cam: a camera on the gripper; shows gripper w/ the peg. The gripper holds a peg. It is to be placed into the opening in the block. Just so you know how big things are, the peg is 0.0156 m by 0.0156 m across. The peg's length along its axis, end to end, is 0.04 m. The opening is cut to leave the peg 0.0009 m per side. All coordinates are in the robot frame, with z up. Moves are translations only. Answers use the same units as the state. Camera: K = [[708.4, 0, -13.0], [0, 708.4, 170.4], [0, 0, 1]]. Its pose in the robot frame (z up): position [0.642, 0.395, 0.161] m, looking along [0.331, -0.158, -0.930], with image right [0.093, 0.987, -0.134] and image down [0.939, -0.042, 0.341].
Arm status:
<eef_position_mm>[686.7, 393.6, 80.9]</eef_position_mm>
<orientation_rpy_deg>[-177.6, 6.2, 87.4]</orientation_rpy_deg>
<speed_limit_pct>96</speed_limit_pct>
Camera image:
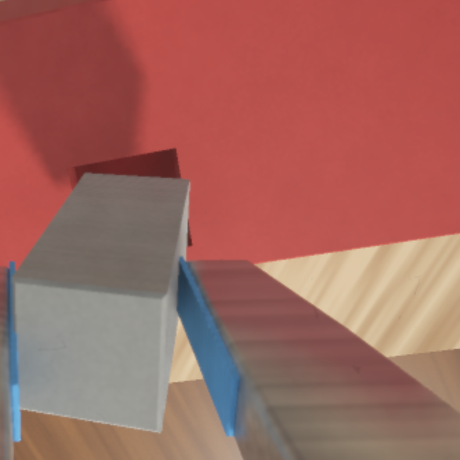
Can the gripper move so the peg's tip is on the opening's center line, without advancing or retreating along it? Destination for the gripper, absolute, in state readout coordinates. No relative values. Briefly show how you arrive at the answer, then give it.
Now at [686.7, 393.6, 80.9]
Move by [0.6, -0.3, 0.0]
x: 686.7 + 0.6 = 687.3
y: 393.6 - 0.3 = 393.3
z: 80.9 + 0.0 = 80.9
=> [687.3, 393.3, 80.9]

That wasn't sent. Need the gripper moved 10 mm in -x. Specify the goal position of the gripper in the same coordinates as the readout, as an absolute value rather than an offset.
[676.7, 393.6, 80.9]
